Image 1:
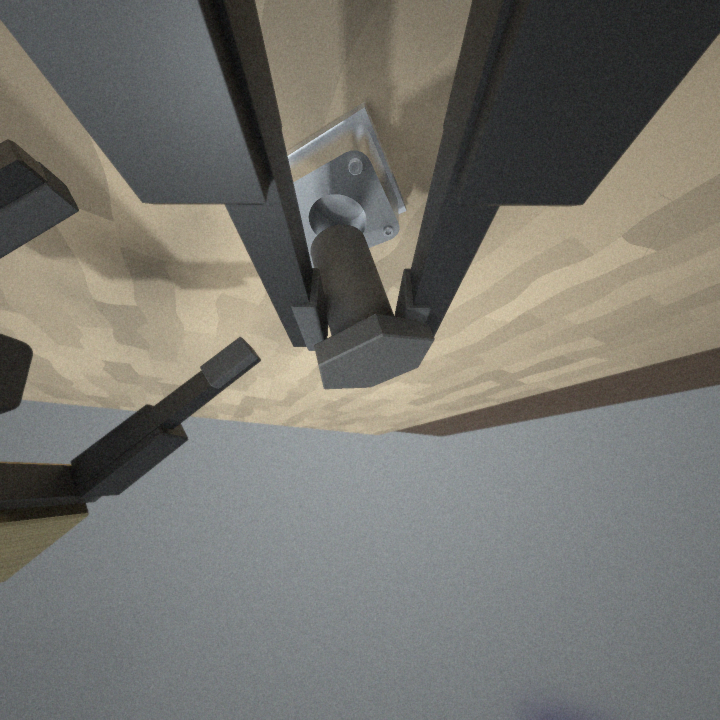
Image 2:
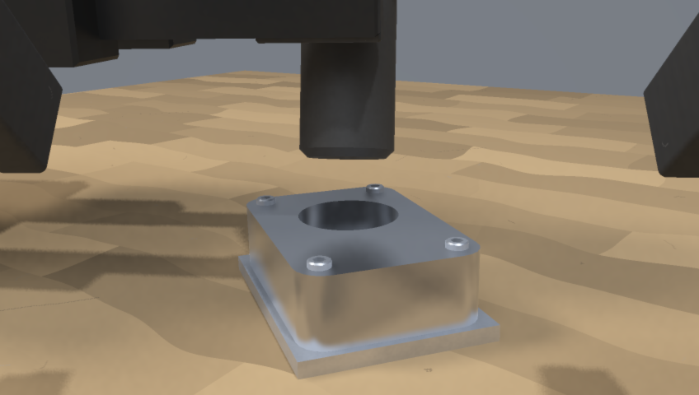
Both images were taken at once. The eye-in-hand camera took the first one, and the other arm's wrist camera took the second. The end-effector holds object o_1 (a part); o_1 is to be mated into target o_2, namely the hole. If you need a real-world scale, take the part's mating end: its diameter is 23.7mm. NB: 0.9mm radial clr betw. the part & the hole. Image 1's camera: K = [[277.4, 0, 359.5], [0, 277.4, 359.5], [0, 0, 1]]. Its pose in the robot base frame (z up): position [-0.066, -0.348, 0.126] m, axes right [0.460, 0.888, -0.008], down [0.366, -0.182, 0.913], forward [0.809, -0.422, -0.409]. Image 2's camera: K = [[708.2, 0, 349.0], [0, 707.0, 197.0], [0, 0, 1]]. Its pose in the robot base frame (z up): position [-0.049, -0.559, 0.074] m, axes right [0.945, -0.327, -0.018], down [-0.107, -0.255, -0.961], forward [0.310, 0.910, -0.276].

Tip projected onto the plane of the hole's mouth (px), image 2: (347, 213)
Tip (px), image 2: (346, 158)
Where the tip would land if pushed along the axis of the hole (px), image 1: (338, 221)
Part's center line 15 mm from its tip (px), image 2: (347, 97)
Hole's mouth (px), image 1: (337, 221)

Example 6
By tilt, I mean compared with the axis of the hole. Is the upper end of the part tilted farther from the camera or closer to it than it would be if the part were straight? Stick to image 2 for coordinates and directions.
farther

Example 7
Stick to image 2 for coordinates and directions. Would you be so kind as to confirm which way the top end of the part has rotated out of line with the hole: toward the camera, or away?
Away
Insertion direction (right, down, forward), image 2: [0.02, 0.96, 0.28]

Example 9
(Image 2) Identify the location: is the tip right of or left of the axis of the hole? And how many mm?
0.2 mm left
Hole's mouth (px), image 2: (348, 214)
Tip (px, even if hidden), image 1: (337, 245)
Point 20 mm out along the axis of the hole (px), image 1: (335, 256)
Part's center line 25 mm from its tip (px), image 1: (352, 292)

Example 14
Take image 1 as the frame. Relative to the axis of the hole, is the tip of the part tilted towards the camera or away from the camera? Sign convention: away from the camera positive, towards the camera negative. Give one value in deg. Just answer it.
+2.1

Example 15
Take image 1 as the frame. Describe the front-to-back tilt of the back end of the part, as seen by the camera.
Leaning toward the camera
